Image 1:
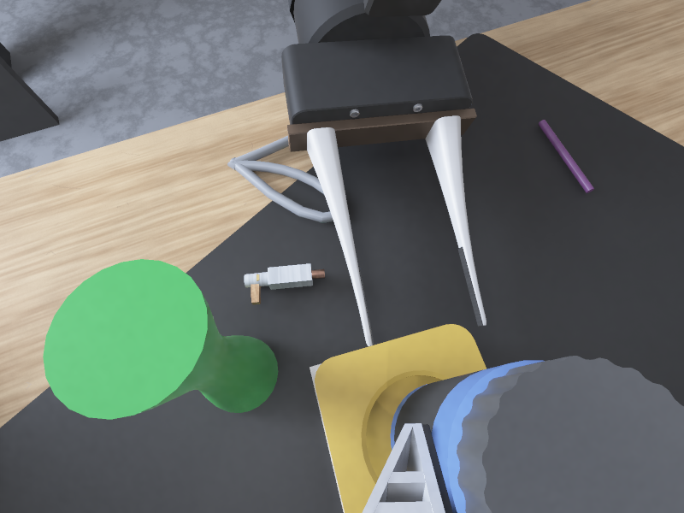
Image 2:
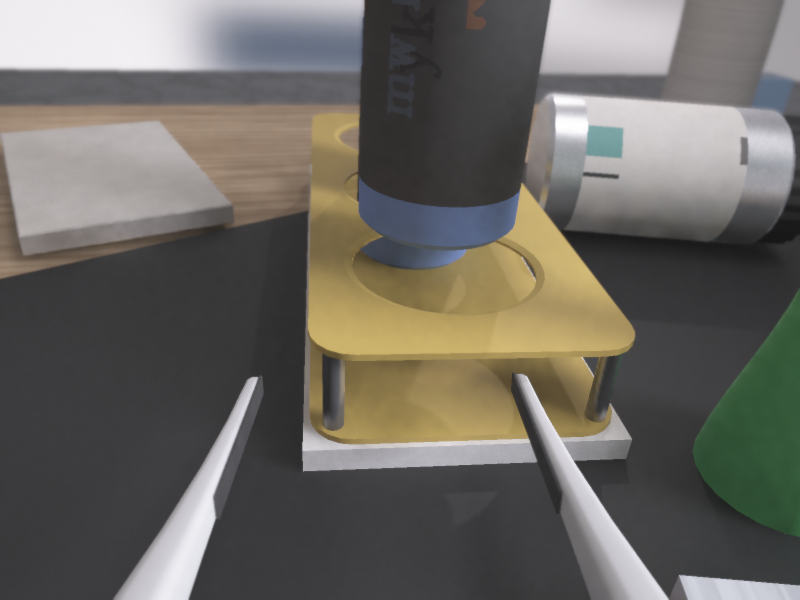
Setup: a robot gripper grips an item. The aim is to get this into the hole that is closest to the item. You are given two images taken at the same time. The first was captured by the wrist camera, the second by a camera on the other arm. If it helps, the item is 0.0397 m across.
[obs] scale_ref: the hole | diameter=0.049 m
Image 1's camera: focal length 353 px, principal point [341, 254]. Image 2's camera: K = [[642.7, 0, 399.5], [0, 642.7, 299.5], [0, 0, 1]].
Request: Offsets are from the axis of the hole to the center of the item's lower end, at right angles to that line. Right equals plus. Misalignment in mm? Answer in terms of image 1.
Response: 3.2 mm
